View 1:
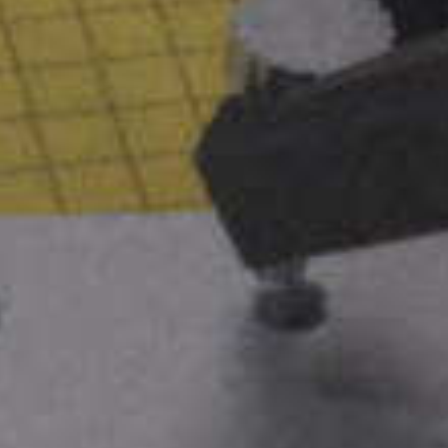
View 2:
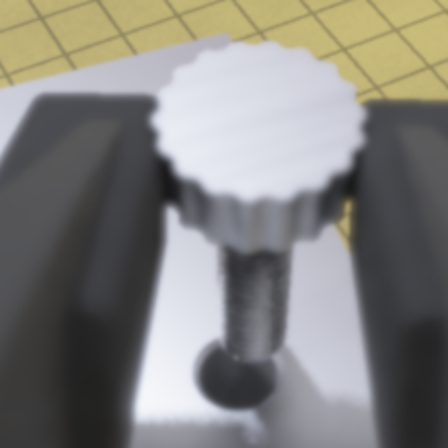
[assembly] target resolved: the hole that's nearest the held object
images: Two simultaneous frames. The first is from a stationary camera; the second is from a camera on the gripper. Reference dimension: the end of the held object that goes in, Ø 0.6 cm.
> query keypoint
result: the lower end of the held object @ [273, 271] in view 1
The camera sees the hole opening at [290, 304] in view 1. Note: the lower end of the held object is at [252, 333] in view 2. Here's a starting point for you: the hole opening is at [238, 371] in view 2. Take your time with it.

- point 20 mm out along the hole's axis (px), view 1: [307, 129]
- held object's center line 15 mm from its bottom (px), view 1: [294, 140]
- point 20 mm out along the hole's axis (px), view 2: [238, 219]
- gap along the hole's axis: 2.5 mm
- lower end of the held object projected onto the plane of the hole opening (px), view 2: [251, 350]
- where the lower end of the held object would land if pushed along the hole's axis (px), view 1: [271, 292]
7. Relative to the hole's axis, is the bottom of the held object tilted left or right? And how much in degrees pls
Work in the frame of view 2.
0.7° left
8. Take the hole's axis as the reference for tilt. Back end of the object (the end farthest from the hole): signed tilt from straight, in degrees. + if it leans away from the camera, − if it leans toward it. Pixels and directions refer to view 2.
-3.0°
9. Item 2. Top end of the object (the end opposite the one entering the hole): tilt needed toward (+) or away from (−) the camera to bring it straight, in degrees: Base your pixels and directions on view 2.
-3.0°
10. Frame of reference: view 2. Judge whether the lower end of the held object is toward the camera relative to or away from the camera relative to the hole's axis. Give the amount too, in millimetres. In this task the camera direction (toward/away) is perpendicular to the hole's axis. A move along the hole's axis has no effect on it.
2.1 mm away
